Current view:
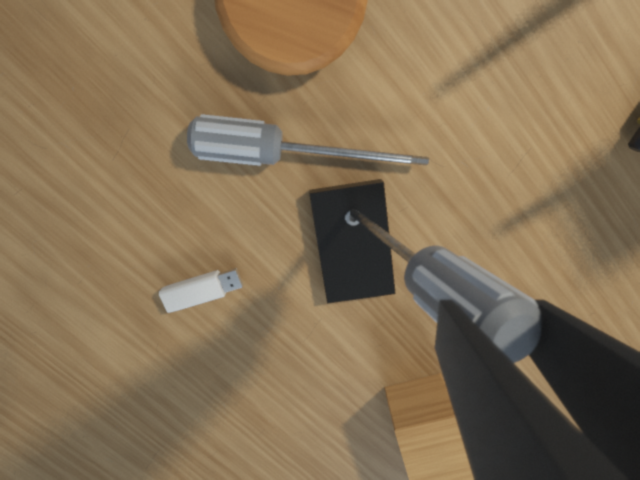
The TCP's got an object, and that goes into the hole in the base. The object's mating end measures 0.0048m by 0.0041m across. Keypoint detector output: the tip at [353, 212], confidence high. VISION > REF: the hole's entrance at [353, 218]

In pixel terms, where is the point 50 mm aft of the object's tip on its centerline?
[391, 242]

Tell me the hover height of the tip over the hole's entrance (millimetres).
1.7 mm

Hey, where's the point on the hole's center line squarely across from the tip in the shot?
[353, 218]

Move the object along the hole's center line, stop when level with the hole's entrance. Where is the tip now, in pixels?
[352, 211]

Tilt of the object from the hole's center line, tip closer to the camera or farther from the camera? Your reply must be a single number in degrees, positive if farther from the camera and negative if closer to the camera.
-6

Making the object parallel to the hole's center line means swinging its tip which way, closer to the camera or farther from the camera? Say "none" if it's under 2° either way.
Farther

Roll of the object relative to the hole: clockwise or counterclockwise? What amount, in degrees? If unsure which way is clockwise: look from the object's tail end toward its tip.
Unclear from this view: somewhere between 28° clockwise and 1° counterclockwise. I'd look again from closer, or from another side.

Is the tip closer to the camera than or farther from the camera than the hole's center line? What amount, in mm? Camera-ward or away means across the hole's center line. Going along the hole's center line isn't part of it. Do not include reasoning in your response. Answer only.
Closer, 3.7 mm

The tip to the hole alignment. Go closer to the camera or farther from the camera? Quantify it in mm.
Farther, 3.7 mm
